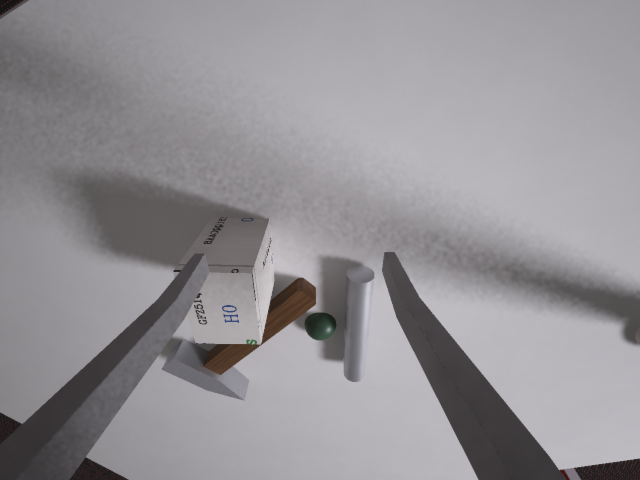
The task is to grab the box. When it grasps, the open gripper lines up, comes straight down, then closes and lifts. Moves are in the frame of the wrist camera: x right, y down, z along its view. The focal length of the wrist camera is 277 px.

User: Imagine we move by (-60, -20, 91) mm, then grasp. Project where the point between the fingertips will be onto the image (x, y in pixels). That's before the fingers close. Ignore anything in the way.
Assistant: (223, 224)

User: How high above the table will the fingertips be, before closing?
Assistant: 35 mm

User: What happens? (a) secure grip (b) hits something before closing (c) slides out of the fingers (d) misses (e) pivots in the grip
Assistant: d
